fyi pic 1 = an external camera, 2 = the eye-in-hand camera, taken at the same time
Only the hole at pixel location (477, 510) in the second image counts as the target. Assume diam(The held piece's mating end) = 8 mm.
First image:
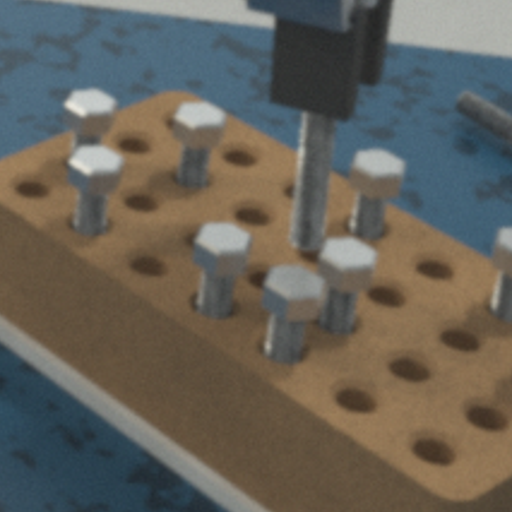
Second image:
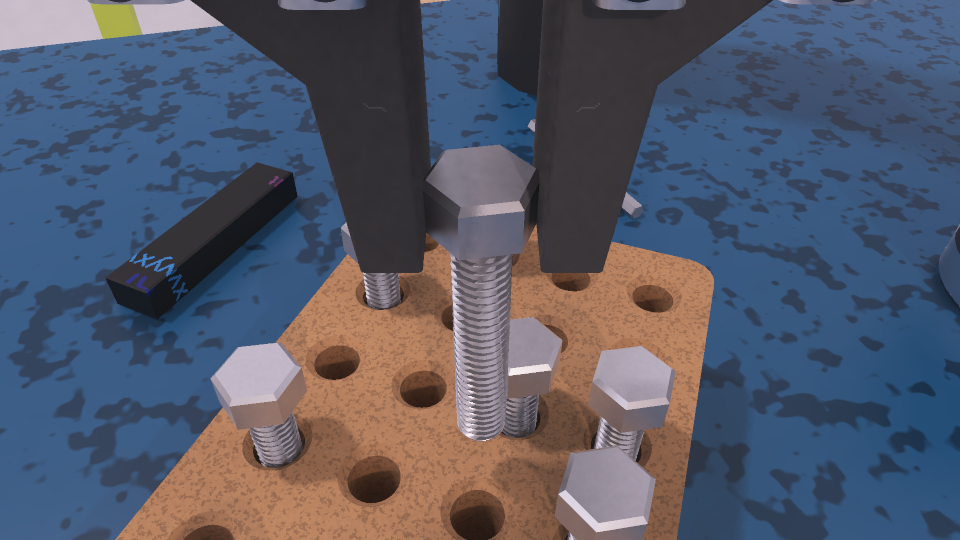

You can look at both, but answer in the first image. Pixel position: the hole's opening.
[267, 277]

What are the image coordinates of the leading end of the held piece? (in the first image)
[306, 242]

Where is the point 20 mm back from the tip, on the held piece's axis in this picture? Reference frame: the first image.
[314, 171]

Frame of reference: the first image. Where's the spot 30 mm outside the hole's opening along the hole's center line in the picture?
[284, 174]

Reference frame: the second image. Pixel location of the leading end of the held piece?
[481, 421]

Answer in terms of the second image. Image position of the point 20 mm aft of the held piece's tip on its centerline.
[481, 342]

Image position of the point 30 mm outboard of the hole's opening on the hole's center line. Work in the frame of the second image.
[480, 397]

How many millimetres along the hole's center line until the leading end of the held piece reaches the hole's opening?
14 mm

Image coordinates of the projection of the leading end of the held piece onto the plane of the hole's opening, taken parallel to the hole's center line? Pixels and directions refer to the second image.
[480, 467]

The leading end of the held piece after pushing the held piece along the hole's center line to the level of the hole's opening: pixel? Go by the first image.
[298, 288]

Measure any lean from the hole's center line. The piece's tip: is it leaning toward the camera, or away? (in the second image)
away

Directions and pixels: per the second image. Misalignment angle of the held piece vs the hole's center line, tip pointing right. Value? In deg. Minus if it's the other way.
0.9

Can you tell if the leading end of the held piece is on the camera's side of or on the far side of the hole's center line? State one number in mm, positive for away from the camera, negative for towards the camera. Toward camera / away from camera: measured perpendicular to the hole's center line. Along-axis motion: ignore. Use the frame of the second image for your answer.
8

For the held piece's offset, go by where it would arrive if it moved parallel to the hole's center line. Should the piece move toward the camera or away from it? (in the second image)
toward

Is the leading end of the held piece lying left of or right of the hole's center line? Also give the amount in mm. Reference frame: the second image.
0 mm

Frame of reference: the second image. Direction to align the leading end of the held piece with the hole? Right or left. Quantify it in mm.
0 mm

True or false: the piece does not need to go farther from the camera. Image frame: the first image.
False
